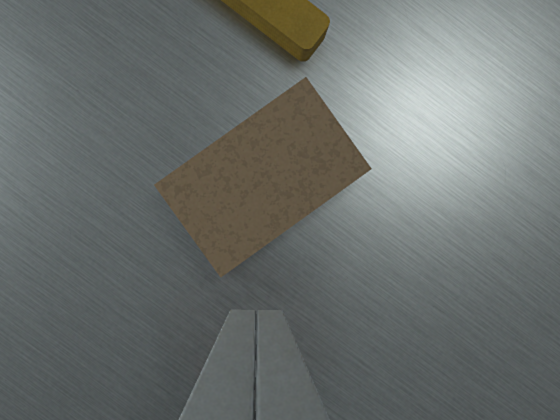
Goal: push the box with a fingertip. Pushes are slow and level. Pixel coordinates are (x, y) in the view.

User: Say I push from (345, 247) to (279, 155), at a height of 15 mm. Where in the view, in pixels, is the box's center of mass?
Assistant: (263, 179)

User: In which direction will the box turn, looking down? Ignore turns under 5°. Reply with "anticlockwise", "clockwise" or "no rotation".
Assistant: anticlockwise
